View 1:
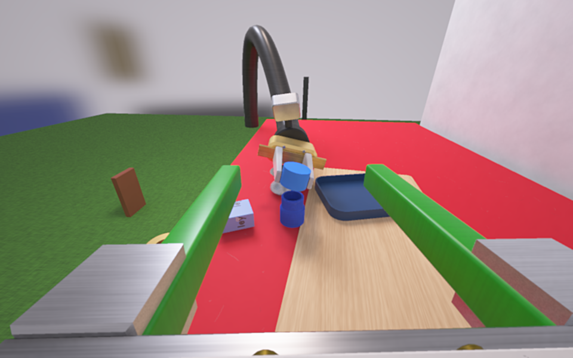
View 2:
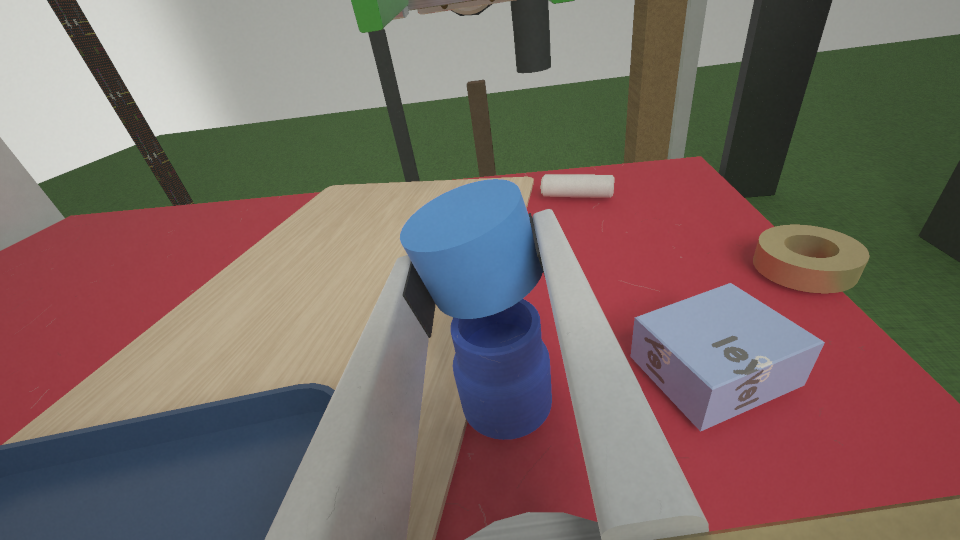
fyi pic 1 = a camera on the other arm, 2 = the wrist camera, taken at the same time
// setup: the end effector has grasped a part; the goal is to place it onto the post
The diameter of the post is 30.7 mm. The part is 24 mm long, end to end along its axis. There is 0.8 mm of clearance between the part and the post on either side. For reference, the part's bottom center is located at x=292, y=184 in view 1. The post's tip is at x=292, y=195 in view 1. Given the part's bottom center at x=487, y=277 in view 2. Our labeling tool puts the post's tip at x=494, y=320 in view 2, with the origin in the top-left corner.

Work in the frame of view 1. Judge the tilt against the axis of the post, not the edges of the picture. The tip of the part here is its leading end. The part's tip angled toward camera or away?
toward

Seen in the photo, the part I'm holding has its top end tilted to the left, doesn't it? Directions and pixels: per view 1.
No

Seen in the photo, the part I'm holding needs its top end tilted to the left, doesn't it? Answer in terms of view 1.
Yes

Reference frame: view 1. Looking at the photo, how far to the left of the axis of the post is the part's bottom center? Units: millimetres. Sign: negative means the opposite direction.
-0.1

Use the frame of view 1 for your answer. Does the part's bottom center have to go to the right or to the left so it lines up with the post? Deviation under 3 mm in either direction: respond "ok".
ok
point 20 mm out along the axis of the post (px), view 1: x=292, y=182
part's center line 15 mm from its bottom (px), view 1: x=295, y=174
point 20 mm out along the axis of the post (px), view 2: x=487, y=272
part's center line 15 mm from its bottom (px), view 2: x=470, y=239
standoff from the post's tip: 18.0 mm
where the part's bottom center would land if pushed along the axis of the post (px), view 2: x=494, y=320
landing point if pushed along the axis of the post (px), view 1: x=292, y=195

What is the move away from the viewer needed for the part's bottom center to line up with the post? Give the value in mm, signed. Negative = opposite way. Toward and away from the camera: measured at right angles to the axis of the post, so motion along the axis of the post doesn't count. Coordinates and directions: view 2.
-0.2

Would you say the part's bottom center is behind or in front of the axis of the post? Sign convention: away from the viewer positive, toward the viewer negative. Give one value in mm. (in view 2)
0.2

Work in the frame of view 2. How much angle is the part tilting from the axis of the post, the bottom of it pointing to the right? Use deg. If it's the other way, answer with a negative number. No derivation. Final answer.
13

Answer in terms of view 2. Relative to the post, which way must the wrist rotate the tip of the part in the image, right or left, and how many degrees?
Left, 13 degrees
